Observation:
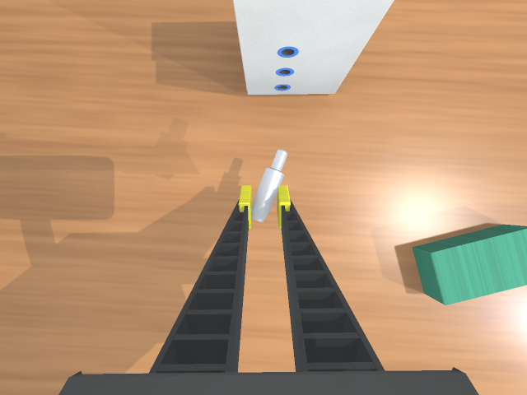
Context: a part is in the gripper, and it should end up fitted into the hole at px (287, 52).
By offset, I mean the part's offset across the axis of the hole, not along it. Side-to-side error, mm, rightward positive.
-2.9 mm

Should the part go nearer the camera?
Yes

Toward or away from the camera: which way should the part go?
Toward the camera

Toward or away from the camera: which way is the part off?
Away from the camera

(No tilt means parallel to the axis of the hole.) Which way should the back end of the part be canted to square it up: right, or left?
It should be canted right.

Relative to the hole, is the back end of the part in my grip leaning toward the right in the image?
No
